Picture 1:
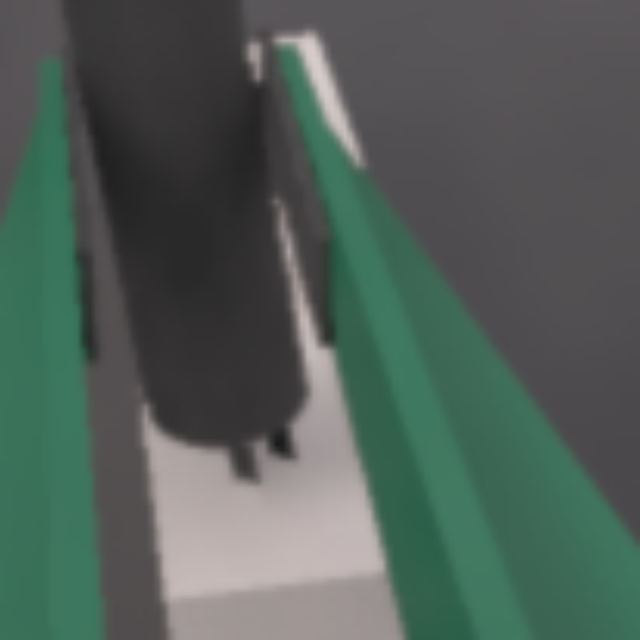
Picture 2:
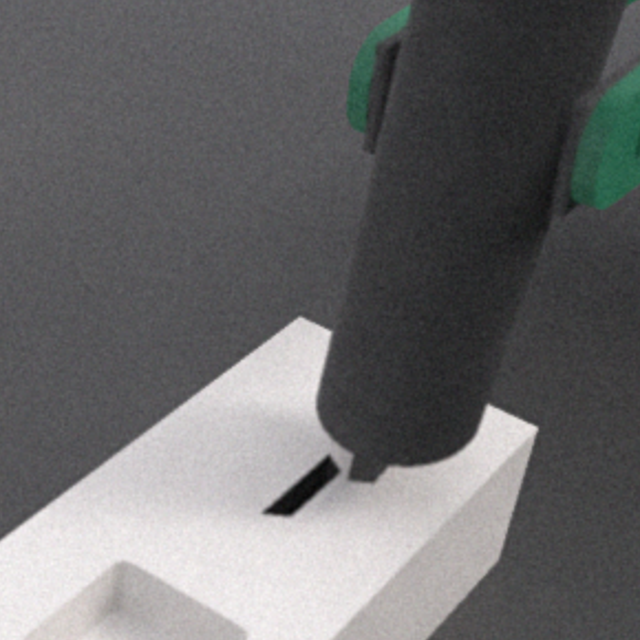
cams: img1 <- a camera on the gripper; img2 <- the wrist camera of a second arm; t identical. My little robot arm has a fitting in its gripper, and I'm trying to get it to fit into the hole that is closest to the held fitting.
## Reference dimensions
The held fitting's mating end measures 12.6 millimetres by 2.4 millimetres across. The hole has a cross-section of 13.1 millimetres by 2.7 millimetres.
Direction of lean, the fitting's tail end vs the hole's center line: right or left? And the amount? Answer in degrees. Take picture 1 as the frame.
3.9 deg left

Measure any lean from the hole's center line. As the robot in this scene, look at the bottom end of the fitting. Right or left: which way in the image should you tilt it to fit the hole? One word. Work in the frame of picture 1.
left

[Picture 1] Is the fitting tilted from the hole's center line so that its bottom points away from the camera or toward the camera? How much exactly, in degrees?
0.9 deg toward

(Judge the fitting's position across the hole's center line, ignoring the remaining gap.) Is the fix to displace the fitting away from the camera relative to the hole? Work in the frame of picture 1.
Yes

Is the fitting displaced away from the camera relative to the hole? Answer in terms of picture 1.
No

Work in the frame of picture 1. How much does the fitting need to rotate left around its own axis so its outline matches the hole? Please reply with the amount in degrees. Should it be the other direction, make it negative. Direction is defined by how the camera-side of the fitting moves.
+3.6
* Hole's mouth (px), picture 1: (277, 428)
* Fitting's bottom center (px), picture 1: (238, 454)
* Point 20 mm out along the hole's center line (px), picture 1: (259, 258)
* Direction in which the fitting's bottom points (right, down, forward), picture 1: [0.19, 0.90, 0.39]
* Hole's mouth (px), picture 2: (306, 488)
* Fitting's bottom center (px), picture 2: (384, 456)
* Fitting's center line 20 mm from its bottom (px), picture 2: (430, 301)
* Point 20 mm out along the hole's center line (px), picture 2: (334, 327)
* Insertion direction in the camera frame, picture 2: [-0.07, 0.76, 0.65]
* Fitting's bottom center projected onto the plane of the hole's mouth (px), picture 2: (380, 473)
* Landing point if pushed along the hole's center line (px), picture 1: (241, 474)

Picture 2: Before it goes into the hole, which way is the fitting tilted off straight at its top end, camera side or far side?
Camera side
